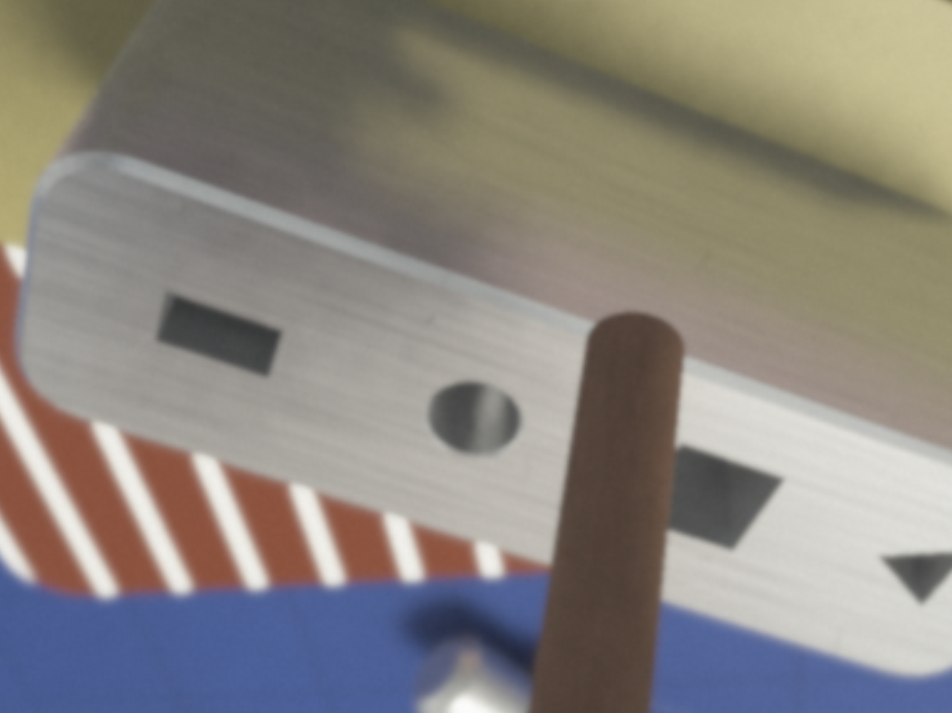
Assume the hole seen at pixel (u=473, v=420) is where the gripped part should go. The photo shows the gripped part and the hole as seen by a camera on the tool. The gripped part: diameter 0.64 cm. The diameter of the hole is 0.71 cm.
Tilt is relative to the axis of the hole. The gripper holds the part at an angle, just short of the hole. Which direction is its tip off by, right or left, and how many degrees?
Right, 3 degrees
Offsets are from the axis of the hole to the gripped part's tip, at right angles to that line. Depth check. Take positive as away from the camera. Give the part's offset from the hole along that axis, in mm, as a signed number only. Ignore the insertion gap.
-13.8
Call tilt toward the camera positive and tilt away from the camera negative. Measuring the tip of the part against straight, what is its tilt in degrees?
+9°
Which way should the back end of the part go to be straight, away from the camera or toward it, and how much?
Toward the camera, 9 degrees.
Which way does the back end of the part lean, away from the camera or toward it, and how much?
Away from the camera, 9 degrees.
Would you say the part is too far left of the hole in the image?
No
